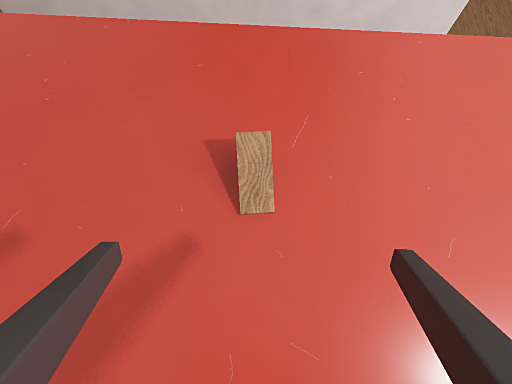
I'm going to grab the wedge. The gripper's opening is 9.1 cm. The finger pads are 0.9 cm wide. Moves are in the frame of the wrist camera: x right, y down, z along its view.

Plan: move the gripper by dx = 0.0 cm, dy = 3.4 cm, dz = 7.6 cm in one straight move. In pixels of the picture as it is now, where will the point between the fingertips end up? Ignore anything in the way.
[255, 284]

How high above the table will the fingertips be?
1.2 cm

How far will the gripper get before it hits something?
All the way
